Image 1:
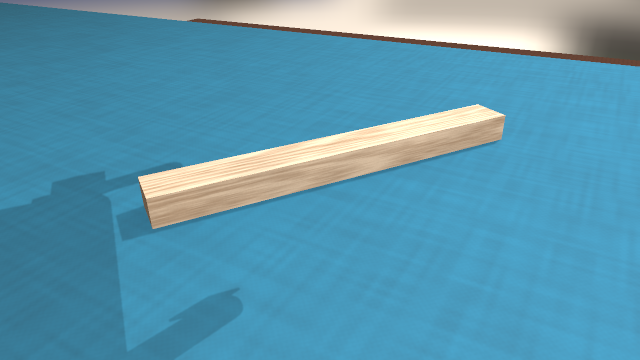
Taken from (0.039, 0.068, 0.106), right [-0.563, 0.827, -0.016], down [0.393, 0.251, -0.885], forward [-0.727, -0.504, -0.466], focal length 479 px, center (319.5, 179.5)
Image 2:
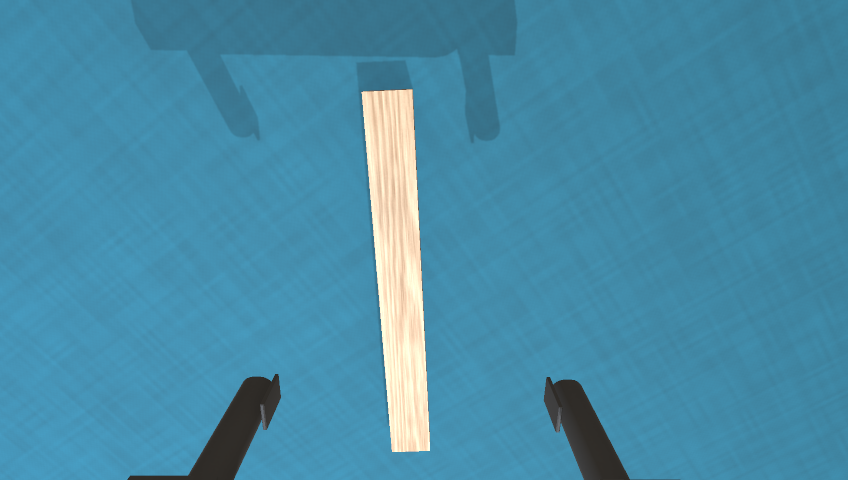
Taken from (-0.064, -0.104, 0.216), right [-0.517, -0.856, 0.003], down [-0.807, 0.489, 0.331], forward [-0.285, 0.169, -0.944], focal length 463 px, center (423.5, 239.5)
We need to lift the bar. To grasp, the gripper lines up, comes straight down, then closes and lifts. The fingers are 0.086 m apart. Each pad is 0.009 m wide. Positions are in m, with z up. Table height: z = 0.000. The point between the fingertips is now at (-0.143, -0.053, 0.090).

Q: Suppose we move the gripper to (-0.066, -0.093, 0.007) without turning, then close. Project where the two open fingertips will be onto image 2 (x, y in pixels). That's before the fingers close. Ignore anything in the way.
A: (304, 96) and (502, 99)

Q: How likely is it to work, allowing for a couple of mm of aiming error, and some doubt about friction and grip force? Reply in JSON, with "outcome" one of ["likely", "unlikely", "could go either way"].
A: {"outcome": "likely"}

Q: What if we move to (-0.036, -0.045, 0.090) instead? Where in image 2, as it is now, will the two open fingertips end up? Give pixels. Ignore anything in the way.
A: (9, 104) and (339, 109)

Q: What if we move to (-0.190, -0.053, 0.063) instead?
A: (369, 426) and (579, 428)

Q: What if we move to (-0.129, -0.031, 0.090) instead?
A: (200, 384) and (466, 386)

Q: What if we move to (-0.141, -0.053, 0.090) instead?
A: (277, 382) and (542, 384)

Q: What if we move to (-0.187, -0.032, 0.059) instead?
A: (325, 434) and (529, 436)

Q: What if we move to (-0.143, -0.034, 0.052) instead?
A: (270, 347) and (480, 349)

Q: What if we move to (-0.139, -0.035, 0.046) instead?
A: (271, 331) and (477, 333)
